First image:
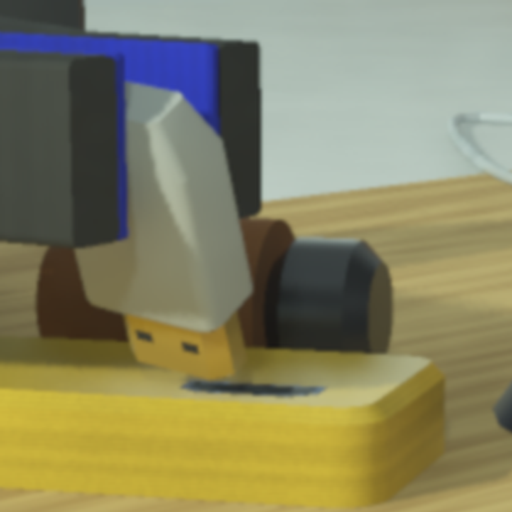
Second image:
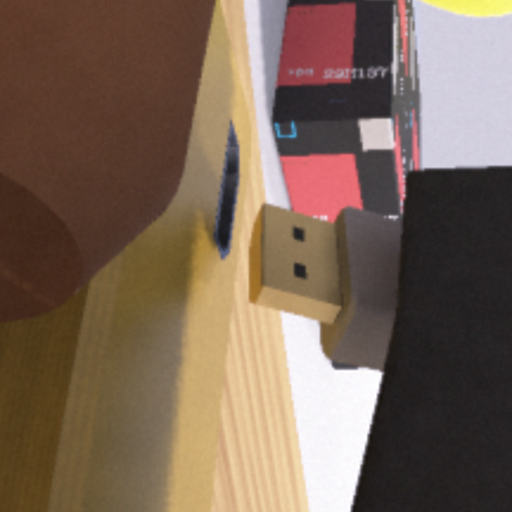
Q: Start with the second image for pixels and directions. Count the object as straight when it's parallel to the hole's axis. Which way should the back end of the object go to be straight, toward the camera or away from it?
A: Toward the camera, by 23°.

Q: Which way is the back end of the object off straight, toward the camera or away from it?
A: Away from the camera, by 23°.

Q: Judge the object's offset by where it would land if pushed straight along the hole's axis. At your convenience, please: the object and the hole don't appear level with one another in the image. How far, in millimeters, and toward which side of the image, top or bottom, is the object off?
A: Toward the bottom, 7 mm

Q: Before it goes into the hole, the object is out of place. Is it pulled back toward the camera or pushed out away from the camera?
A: Pulled back

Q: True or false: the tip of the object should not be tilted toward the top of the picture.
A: True

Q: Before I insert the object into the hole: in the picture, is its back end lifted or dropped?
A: Dropped
